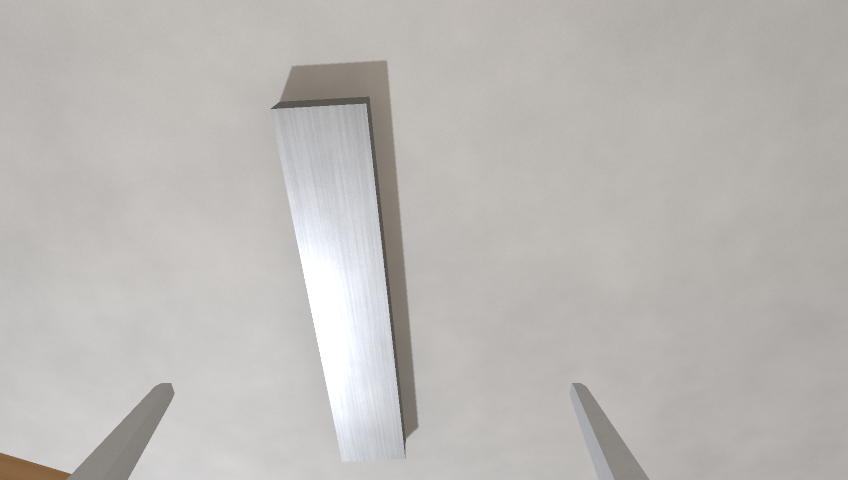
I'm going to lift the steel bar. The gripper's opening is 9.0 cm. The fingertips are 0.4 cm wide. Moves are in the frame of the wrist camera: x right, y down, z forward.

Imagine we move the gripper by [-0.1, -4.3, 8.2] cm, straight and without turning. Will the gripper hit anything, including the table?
No
